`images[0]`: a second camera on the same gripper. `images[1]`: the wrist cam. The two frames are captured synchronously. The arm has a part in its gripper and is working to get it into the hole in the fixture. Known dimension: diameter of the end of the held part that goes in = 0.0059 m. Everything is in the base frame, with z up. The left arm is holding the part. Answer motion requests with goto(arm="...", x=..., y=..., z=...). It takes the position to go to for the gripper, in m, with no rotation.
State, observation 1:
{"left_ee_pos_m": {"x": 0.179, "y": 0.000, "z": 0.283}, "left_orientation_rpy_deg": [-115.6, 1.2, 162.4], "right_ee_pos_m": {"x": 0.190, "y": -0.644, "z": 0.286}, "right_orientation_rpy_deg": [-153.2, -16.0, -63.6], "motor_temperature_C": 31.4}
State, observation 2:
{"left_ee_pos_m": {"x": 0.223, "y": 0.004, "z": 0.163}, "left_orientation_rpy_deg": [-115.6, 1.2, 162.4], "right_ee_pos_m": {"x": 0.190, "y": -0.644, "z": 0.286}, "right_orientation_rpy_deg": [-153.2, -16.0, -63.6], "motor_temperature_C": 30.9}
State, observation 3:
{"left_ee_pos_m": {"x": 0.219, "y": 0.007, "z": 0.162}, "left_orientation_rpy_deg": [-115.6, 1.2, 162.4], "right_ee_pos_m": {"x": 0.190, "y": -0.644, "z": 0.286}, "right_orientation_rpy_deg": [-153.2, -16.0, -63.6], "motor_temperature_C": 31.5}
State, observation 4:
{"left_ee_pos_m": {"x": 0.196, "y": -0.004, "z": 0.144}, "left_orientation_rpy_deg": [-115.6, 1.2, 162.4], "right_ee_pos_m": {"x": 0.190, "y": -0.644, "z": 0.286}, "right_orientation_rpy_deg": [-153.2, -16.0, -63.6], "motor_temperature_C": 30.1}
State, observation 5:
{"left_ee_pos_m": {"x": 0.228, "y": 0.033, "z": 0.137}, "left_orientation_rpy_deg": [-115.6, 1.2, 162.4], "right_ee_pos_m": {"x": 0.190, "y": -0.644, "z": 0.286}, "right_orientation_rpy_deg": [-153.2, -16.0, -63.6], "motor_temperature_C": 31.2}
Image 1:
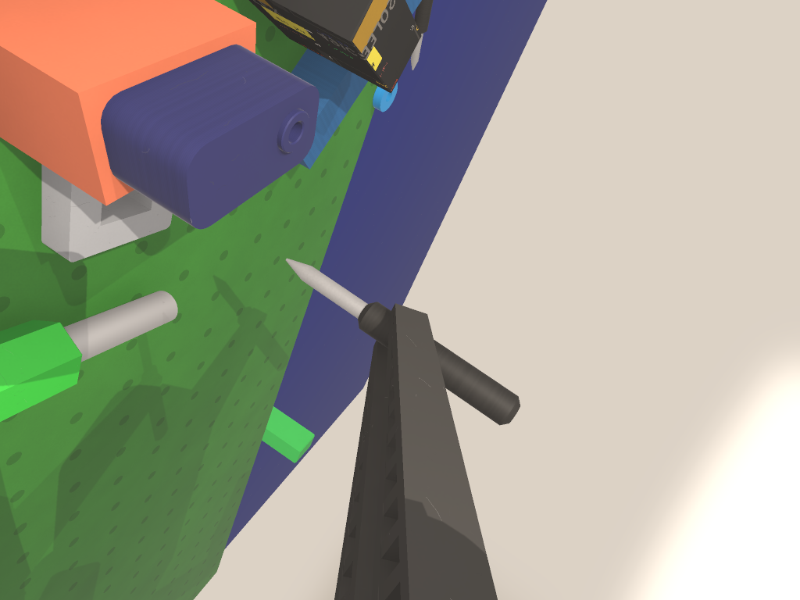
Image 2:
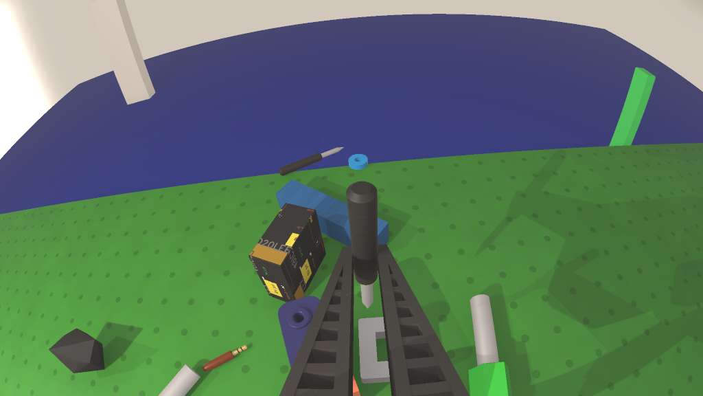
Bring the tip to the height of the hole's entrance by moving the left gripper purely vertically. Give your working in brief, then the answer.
Now at {"x": 0.228, "y": 0.033, "z": 0.137}
Move by {"x": 0.000, "y": 0.000, "z": -0.010}
x: 0.228 + 0.000 = 0.228
y: 0.033 + 0.000 = 0.033
z: 0.137 - 0.010 = 0.127
Answer: goto(arm="left", x=0.228, y=0.033, z=0.127)
